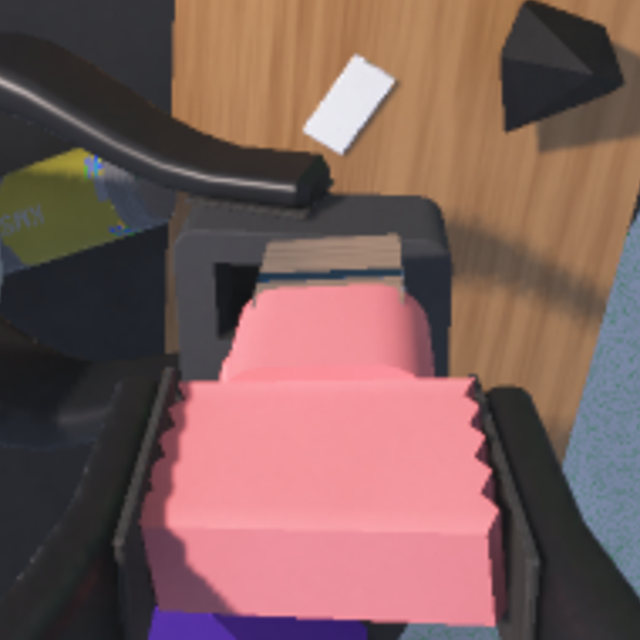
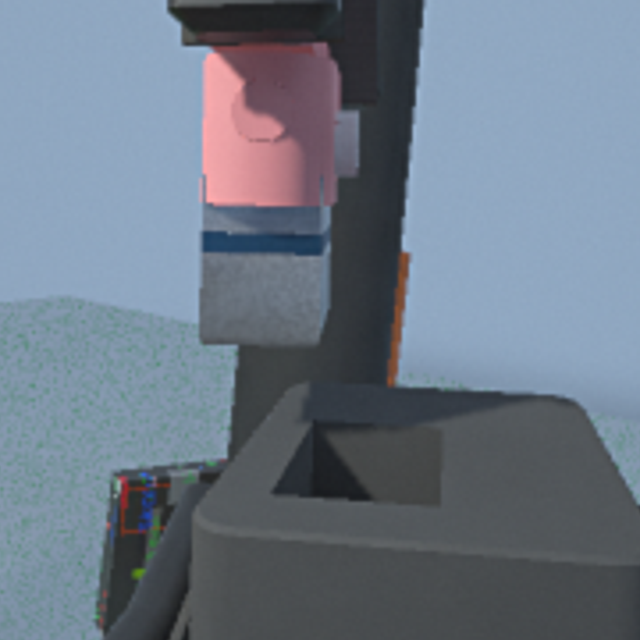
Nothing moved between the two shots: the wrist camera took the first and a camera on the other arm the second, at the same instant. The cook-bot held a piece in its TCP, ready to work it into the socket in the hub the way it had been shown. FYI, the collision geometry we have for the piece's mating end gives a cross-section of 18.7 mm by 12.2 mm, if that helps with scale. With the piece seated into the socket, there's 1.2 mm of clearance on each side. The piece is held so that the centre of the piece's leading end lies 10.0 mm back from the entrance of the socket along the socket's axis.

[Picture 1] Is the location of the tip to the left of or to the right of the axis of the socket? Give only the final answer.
right
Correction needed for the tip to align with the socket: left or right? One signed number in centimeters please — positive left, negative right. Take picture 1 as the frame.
0.8
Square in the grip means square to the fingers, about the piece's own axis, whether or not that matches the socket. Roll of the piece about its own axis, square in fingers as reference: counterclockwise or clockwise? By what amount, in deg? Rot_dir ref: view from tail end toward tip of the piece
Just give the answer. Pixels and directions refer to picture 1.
counterclockwise, 6°
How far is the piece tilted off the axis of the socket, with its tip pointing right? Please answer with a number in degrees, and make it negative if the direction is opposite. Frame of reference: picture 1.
0
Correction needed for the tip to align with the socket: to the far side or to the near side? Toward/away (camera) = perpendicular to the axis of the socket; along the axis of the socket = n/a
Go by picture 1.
far side
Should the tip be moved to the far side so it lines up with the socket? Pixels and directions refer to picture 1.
yes
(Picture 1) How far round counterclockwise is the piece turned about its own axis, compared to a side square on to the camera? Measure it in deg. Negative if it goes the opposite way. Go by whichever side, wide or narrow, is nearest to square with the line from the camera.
11
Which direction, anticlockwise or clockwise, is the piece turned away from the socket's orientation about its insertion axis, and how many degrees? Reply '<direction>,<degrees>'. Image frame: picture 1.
anticlockwise,6
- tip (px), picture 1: [338, 273]
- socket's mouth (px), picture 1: [278, 305]
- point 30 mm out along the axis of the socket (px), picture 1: [250, 442]
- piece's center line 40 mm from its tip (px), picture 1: [319, 501]
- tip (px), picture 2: [269, 328]
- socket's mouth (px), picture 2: [367, 457]
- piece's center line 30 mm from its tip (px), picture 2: [277, 64]
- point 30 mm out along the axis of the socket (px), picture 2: [375, 151]
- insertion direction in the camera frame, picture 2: [-0.03, 1.00, -0.02]
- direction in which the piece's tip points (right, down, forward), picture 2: [-0.03, 1.00, -0.02]
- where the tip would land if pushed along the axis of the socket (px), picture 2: [267, 418]
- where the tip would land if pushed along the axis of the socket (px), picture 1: [340, 239]
